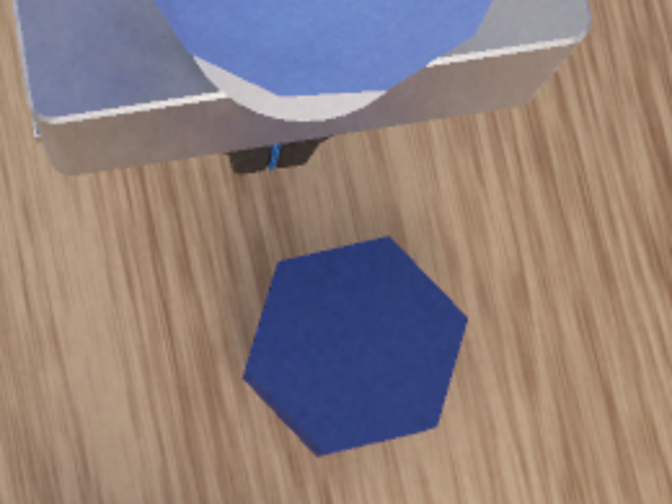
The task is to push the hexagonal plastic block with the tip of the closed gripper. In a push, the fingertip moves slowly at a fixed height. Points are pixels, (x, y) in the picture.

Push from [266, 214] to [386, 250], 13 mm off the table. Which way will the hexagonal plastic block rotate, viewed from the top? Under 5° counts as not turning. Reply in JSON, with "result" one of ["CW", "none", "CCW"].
{"result": "CW"}
